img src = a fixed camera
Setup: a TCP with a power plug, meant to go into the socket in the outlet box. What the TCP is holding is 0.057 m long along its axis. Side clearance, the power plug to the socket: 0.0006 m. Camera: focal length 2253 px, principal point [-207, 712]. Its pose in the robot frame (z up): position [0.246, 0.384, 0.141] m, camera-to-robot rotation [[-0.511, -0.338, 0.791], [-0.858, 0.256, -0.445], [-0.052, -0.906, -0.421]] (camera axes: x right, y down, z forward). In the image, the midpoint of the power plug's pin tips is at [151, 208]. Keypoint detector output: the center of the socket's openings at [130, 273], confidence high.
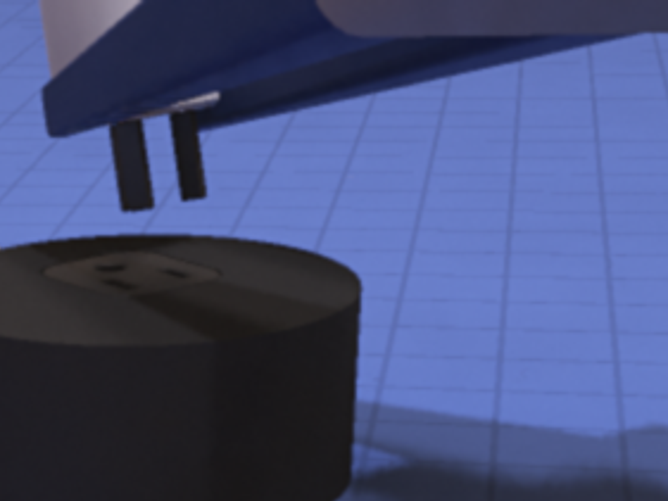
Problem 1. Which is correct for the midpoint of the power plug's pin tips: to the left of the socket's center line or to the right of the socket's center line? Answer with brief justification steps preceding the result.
Bottom at [151, 208], socket at [130, 273]
Gap along the axis ≈ 7.2 mm
Pushed straight in, it lands at [151, 245]
Its miss has a component of 20.5 px to the right
Scale that way ≈ 5.33 px/mm
Offset = 20.5 / 5.33 = 3.8 mm
Answer: right

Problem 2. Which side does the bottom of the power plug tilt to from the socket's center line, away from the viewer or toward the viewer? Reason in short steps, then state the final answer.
If it were straight, the power plug would be seen about 77° from end-on
It's seen about 88° from end-on
Its top leans 88 - 77 = 11° away from the viewer, so its bottom points toward the viewer
Answer: toward

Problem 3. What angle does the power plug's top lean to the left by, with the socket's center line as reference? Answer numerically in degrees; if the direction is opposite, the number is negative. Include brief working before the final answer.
Bottom at [151, 208]
30 mm back along its center line: [128, 48]
If it were straight, that would be at [154, 47]
The difference has a component of 25.6 px to the left
At about 5.37 px/mm, that's 25.6 / 5.37 = 4.8 mm
Its top leans asin(4.8 / 30) = 9° that way, so its bottom points to the right
Answer: 9

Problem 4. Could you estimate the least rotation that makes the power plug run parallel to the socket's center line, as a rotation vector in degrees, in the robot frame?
[0, -14, 0]

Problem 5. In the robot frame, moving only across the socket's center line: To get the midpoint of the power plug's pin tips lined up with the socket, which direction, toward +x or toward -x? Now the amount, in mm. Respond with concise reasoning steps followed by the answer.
Move to the right ≈ -3.9 mm, along [-0.63, -0.78, 0.00]
Move away from the viewer ≈ -21.4 mm, along [0.78, -0.63, 0.00]
x: -3.9 × -0.63 + -21.4 × 0.78 = -14.2 mm
Answer: -x, 14.2 mm

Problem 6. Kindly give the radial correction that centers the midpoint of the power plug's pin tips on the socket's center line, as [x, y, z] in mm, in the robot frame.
[-14.3, 16.4, 0.0]

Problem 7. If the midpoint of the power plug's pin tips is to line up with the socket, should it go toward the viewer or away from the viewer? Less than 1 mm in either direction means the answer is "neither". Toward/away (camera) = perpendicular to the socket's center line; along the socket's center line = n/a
toward

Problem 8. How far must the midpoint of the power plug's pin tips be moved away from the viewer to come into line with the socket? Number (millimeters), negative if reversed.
-21.4

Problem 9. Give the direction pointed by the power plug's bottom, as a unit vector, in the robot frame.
[-0.25, 0.00, -0.97]
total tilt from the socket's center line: 14°
